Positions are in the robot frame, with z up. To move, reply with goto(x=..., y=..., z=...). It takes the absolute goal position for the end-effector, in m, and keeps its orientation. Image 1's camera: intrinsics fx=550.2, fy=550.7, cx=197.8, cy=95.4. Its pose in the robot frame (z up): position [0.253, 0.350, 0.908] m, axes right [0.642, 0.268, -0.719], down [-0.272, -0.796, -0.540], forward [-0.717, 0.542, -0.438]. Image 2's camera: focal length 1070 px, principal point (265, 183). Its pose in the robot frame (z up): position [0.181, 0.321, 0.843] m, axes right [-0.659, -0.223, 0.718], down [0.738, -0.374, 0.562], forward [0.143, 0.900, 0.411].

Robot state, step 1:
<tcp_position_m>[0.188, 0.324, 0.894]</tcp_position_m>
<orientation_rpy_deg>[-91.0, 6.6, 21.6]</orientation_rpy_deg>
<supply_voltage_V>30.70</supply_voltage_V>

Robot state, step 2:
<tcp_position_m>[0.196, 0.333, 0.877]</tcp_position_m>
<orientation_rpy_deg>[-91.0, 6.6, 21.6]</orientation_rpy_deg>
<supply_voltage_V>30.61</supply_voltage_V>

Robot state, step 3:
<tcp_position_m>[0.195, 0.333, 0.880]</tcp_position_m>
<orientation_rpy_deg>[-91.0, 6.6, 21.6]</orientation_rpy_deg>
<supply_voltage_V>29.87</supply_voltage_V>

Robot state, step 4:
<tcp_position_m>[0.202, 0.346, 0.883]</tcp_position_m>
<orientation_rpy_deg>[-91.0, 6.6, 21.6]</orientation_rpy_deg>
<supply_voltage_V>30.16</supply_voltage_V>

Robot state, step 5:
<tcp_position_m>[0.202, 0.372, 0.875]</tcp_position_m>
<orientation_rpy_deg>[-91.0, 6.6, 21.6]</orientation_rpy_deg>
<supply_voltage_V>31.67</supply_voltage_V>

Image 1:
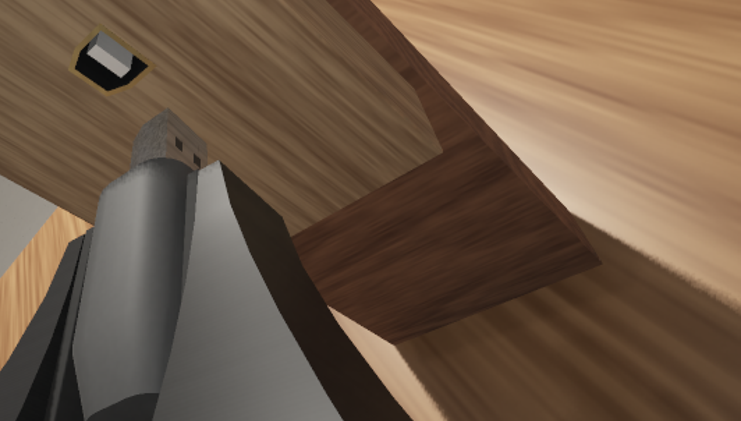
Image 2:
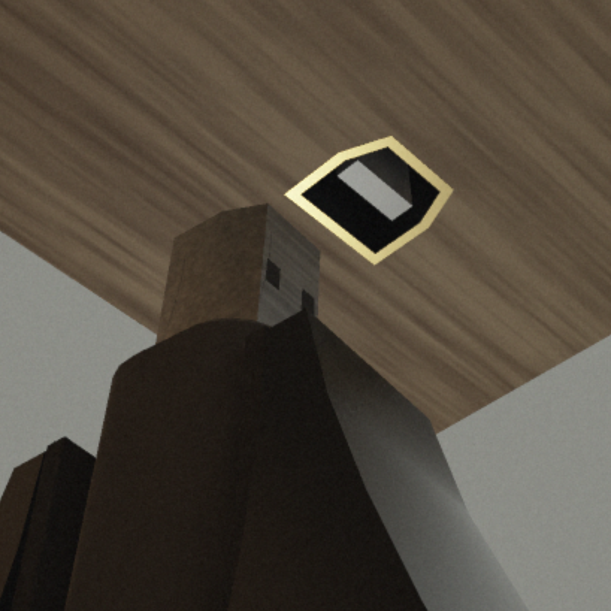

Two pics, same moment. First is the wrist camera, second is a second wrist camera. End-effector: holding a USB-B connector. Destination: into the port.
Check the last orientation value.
[-91.0, 6.6, 21.6]
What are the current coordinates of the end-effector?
[0.202, 0.372, 0.875]
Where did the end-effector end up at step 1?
[0.188, 0.324, 0.894]
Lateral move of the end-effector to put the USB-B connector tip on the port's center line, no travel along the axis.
goto(x=0.199, y=0.371, z=0.885)
